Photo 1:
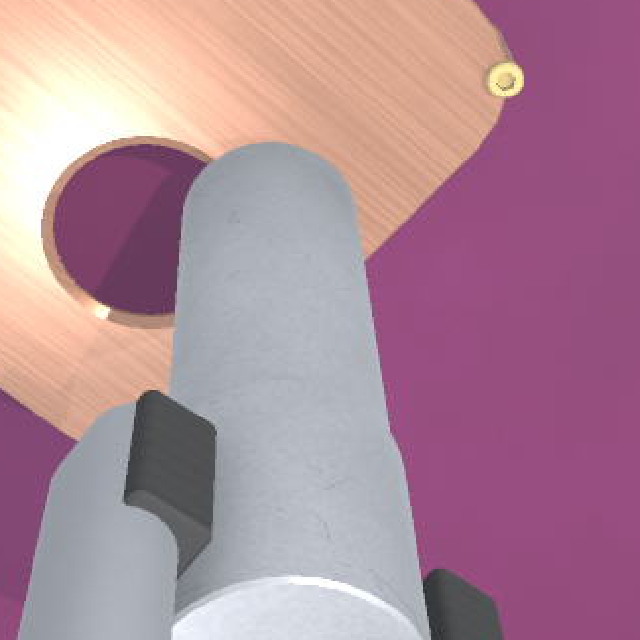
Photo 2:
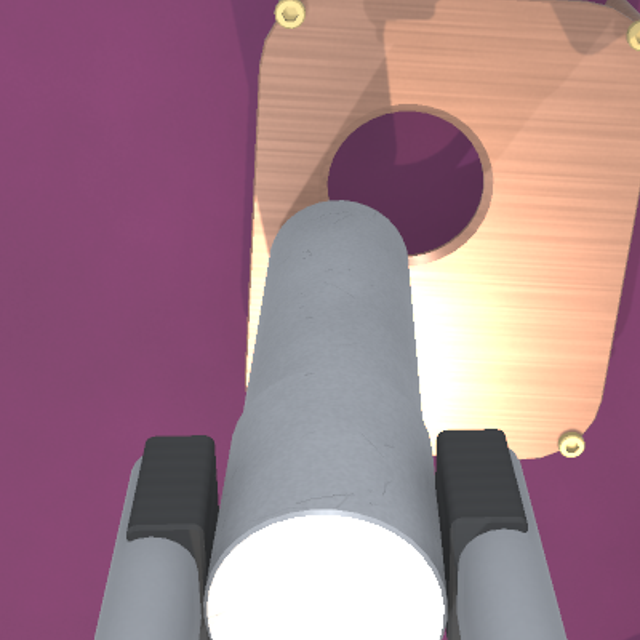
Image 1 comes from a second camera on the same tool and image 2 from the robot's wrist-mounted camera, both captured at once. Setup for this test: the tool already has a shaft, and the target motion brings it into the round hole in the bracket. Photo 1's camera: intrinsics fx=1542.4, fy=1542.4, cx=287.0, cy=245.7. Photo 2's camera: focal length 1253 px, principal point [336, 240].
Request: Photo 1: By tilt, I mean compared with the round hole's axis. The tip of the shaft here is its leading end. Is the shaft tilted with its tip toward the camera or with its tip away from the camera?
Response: It's tilted 2° with its tip toward the camera.
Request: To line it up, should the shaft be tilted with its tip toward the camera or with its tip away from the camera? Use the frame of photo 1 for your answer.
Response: Tilt it 2° with its tip away from the camera.
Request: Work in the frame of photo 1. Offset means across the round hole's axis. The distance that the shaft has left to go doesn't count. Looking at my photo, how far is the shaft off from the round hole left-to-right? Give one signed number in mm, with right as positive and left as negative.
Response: +20.0 mm
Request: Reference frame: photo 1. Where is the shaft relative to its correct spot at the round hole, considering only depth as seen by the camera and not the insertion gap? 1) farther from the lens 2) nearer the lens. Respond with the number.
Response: 2
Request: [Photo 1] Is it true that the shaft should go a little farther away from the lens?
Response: Yes
